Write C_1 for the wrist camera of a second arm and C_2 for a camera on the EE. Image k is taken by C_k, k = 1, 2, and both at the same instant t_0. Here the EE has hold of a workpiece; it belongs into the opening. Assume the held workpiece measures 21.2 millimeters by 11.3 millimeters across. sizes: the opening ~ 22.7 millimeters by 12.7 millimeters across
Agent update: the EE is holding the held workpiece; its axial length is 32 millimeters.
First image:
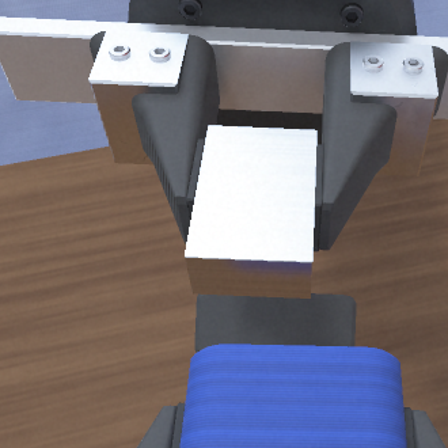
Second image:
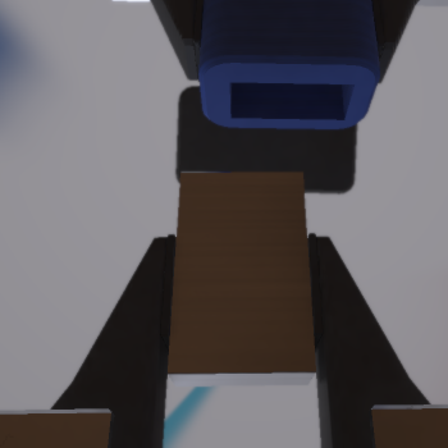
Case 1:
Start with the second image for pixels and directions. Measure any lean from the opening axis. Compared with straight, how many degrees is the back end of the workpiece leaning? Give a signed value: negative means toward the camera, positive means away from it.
-2°
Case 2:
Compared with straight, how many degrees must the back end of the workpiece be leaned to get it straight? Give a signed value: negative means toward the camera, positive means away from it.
+2°
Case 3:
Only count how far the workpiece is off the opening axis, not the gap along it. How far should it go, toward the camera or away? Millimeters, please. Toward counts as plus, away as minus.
+3.4 mm
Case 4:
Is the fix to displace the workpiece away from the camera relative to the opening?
No
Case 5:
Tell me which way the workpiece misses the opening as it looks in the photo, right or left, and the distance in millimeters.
Left, 8.9 millimeters
